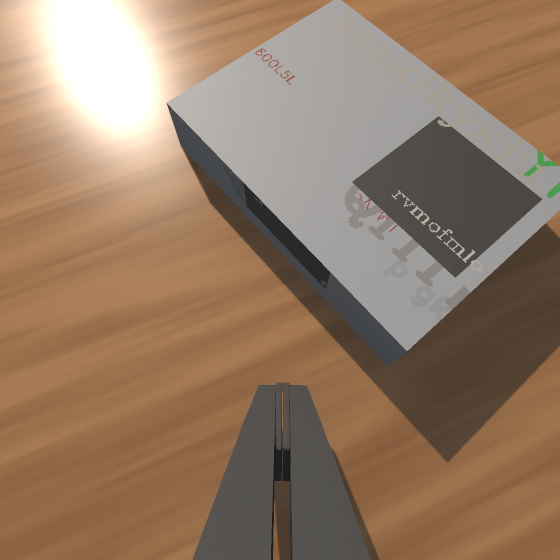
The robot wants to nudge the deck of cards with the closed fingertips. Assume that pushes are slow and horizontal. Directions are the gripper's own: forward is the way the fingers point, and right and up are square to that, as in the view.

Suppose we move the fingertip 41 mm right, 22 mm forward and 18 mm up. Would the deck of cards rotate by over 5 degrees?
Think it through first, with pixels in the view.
The push goes from (282, 397) to (443, 283).
In the view, it goes mostly right.
The center of mass is at (360, 163). Projected to the push's height, it's at (358, 169).
The push's line passes below the center of mass.
Pushing right, below the center of mass, turns it counterclockwise.
Answer: Yes.
